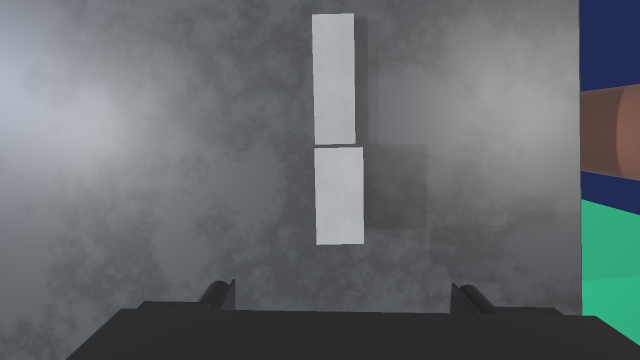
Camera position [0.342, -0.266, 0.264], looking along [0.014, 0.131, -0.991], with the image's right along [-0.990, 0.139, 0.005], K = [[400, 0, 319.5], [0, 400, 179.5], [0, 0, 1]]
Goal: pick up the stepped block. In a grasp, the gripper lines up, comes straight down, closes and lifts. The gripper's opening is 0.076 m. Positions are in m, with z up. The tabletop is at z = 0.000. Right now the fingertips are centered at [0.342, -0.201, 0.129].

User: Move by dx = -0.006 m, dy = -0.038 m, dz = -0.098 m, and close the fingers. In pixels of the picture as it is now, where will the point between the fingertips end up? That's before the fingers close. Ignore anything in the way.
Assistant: [334, 172]

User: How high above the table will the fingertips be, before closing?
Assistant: 0.031 m

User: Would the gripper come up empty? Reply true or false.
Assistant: false

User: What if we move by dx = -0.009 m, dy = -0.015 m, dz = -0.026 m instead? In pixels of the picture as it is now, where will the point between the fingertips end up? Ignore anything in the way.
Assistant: [356, 244]
